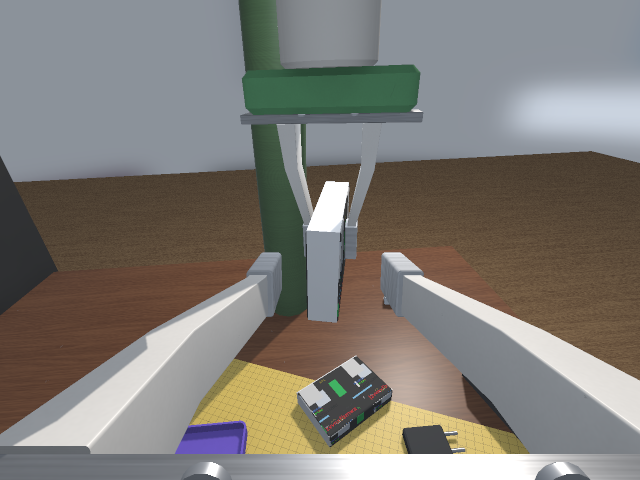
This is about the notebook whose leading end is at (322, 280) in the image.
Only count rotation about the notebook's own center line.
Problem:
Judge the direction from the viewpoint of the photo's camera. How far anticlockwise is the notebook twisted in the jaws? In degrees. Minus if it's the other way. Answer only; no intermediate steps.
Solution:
-1.6

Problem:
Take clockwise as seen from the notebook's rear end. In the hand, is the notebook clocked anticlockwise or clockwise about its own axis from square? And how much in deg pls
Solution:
1.6 degrees anticlockwise

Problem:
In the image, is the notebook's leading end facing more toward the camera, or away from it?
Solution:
Toward
